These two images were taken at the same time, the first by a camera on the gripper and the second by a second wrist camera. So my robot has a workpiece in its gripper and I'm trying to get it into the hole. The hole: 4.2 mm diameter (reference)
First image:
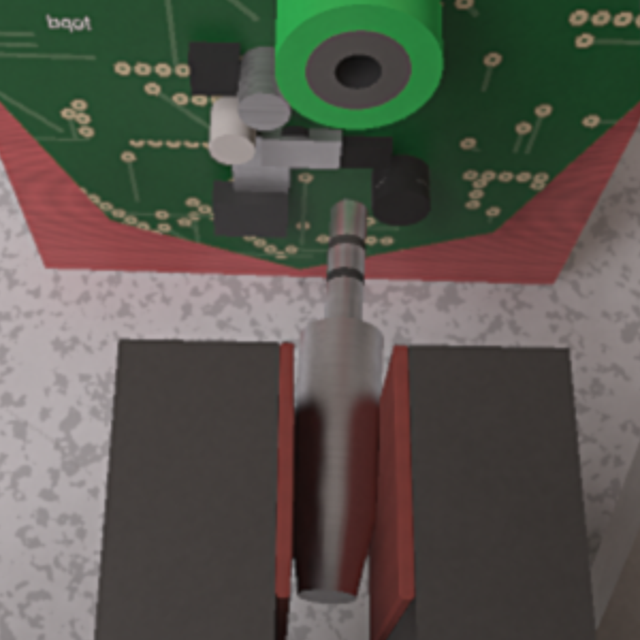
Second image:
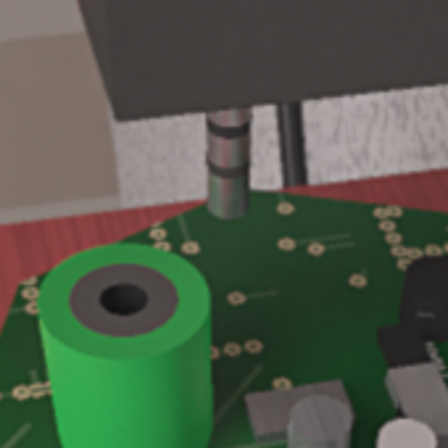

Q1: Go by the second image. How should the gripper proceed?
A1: Swing the workpiece's rear end 2.4° farther from the camera, pivoting on its leading end. Shift the workpiece 9 mm left and 2 mm closer to the camera. Then slide it straight in.
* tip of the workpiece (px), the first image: (349, 207)
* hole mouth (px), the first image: (358, 71)
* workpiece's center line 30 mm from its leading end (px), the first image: (332, 506)
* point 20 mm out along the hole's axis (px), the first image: (357, 268)
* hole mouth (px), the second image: (123, 299)
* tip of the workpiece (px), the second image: (228, 209)
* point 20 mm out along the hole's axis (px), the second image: (102, 74)
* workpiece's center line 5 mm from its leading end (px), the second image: (228, 155)
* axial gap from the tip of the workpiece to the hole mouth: 8 mm
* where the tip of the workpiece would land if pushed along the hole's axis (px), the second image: (228, 284)
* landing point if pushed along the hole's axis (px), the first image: (350, 141)
